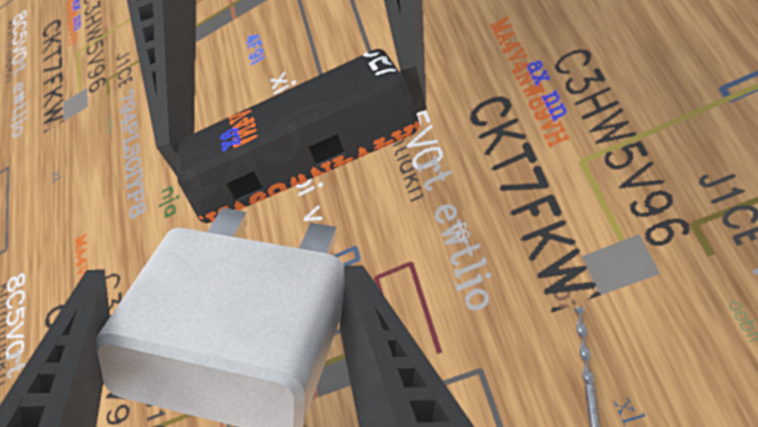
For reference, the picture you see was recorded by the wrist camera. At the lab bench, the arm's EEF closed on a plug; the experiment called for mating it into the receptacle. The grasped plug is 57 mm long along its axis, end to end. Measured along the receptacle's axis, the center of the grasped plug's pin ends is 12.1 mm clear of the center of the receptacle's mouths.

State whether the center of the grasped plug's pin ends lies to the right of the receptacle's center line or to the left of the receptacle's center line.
left
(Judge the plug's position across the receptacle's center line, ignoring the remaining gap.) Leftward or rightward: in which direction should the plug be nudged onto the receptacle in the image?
Rightward
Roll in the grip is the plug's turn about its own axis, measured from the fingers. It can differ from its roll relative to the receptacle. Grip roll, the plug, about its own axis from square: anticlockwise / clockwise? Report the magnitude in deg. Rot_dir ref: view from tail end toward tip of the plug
anticlockwise, 1 degree
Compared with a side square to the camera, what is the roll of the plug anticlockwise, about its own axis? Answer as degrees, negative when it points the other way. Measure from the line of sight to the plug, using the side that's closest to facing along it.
21
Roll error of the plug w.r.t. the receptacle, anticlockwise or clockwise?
clockwise
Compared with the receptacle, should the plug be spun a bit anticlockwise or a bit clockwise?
anticlockwise
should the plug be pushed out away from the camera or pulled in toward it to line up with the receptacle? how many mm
pulled in toward the camera, 7 mm
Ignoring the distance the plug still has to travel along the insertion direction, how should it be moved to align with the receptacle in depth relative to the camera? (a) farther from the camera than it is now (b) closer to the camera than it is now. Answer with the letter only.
b
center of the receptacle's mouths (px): (285, 168)
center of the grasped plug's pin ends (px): (278, 222)
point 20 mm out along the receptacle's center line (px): (296, 208)
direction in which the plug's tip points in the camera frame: [0.34, -0.62, 0.71]
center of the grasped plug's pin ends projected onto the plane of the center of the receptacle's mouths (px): (273, 198)
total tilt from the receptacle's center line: 23 degrees
